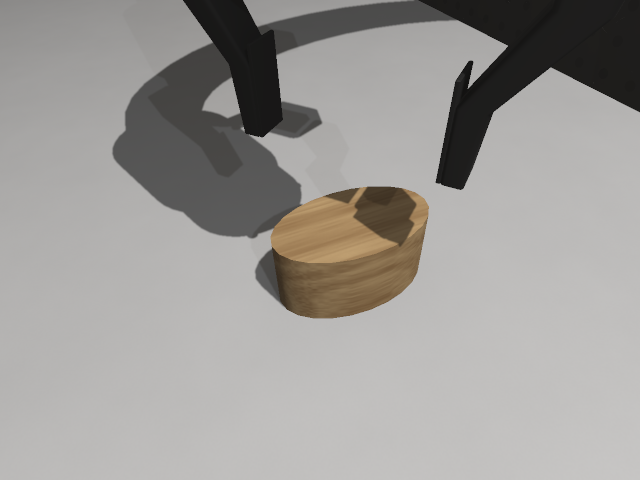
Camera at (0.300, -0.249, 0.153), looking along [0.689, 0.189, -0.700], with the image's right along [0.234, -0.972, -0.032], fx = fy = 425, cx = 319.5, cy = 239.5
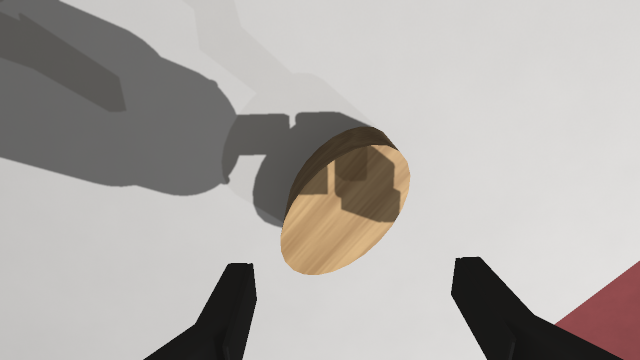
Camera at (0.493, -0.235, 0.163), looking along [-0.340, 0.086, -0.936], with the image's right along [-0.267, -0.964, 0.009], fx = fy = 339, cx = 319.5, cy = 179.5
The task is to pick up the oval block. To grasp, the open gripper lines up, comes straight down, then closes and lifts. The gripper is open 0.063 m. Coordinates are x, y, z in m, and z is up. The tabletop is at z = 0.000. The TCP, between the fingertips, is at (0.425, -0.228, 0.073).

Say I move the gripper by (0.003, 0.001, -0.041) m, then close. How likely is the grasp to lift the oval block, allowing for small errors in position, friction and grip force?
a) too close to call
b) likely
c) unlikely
b

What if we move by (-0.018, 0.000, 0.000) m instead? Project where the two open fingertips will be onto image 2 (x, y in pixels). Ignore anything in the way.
(273, 324) and (460, 320)

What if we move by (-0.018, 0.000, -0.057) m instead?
(286, 237) and (414, 233)

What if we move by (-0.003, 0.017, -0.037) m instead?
(236, 241) and (382, 237)
